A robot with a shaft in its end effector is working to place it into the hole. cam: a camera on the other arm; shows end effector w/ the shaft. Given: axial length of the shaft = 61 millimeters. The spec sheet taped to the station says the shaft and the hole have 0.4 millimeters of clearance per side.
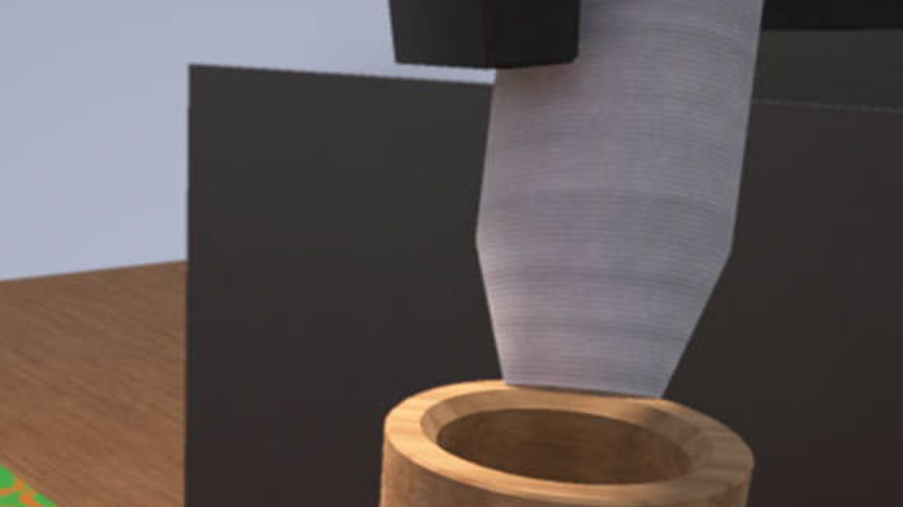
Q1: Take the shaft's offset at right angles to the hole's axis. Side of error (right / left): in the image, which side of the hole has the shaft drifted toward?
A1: Right
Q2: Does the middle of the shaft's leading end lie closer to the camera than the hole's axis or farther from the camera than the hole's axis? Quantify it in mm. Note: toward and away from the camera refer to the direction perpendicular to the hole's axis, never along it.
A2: Farther, 1.6 mm
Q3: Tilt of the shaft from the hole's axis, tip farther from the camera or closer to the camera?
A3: Closer
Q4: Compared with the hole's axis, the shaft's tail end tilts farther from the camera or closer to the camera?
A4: Farther
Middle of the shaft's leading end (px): x=580, y=392
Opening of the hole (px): x=562, y=430
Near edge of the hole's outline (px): x=555, y=474
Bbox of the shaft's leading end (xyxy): [505, 384, 660, 399]
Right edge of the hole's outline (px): x=694, y=444
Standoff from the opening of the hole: 3.6 mm
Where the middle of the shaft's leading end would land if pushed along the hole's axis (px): x=576, y=426
